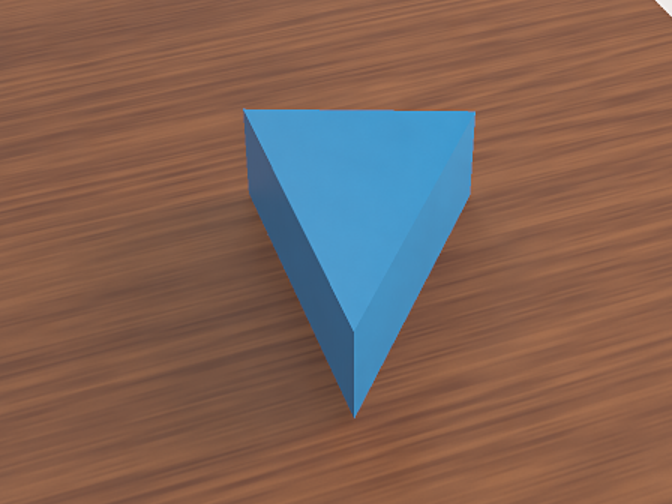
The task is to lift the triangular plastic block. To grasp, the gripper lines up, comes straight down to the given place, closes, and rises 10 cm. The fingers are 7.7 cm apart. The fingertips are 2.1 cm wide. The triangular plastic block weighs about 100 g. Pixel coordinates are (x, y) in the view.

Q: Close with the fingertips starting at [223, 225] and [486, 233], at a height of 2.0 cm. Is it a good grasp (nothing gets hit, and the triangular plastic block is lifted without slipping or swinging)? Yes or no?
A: Yes
